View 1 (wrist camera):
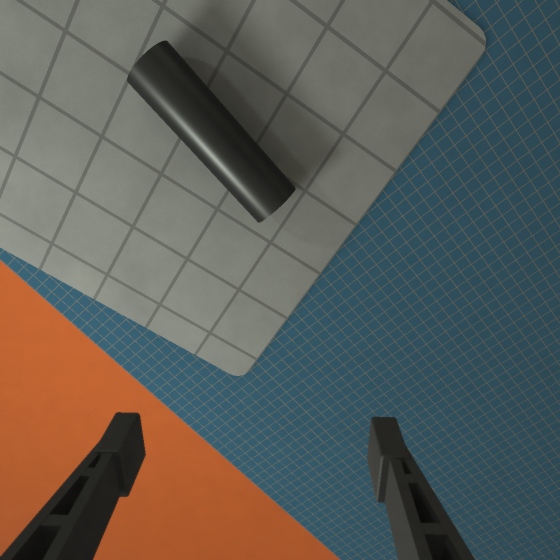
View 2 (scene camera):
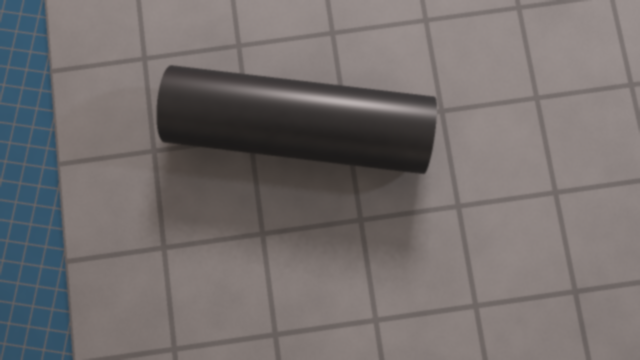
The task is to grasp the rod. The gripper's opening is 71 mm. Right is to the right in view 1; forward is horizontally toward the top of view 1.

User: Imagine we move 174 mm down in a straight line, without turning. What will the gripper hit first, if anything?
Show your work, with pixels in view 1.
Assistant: Path of the gripper's tip: (255, 436) to (274, 258)
Height above the table: 205 mm to 32 mm
Nothing is in the way.
Answer: Nothing
